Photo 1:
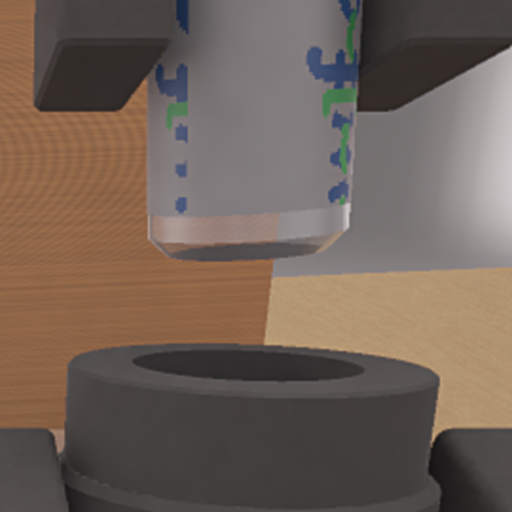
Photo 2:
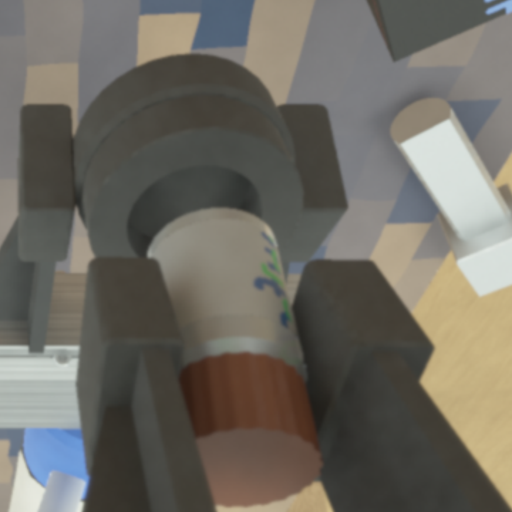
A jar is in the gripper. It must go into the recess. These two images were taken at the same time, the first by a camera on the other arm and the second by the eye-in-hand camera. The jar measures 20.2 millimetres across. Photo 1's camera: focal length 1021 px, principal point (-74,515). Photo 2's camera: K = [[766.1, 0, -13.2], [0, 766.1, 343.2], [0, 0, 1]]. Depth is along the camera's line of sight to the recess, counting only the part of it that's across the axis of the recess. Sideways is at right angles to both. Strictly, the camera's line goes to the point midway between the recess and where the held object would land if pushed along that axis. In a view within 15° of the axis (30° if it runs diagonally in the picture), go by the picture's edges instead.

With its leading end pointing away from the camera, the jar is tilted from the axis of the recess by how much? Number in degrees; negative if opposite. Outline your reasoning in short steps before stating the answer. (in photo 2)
If it were straight, the jar would be seen about 42° from end-on
It's seen about 43° from end-on
Its rear end leans 43 - 42 = 1° away from the camera, so its leading end points toward the camera
So: -1
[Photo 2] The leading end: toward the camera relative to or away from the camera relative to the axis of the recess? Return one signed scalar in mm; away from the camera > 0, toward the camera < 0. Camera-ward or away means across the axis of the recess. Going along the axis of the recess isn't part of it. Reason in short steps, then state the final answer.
Photo 2: leading end at (209,248), recess at (193,222)
Photo 1: leading end at (244,251), recess at (245,364)
Let g be the gap along the axis, d the offset away from photo 2's camera, and s the offset to the right in photo 2
s ≈ 1.3 mm
In photo 2 it looks 4.9 mm out along the axis: 0.63 g + 0.77 d - 0.01 s = 4.9
In photo 1 it looks 11.8 mm out along the axis: 0.99 g - 0.1 d + 0.09 s = 11.8
Solving: g = 11.5 mm, d = -3.0 mm
So: -3.0
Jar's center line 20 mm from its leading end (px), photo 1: (250,46)
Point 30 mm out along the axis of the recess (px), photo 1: (272,57)
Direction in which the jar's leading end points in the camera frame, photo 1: [0.08, 0.94, 0.33]
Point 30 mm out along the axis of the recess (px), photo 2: (228,344)
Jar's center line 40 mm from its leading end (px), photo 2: (240,455)
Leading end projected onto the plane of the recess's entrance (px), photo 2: (196,206)
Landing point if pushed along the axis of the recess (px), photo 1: (235,359)
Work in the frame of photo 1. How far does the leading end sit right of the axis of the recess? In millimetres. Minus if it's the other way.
-1.0
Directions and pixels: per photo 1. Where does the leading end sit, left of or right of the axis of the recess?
Left
